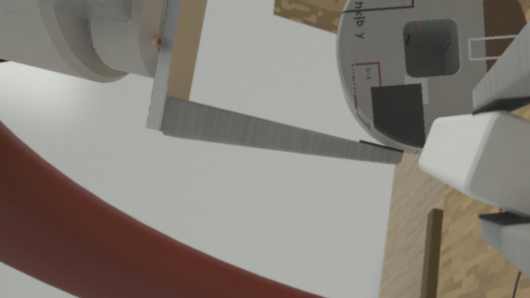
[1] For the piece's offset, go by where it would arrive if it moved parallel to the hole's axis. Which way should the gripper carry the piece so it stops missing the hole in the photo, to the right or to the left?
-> It should carry it to the left.
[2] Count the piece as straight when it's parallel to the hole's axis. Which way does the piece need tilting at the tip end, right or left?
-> Right
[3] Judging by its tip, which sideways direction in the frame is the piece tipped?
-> Left
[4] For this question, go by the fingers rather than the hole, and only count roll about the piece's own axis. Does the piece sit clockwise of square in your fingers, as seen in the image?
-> Yes
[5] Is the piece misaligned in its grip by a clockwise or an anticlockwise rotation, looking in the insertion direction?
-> Clockwise
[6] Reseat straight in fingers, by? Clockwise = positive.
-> -25°
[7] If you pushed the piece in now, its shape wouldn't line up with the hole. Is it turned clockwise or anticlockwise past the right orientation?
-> It's turned clockwise past it.
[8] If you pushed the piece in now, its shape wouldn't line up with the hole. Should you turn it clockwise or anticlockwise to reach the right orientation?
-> Turn it anticlockwise.
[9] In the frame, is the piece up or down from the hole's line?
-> It's down from the line in the frame.
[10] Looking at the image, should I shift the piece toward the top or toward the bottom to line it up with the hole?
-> Shift it toward the top of the image.
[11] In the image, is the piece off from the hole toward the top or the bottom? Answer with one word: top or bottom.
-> bottom
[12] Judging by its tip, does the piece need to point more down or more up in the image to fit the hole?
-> down
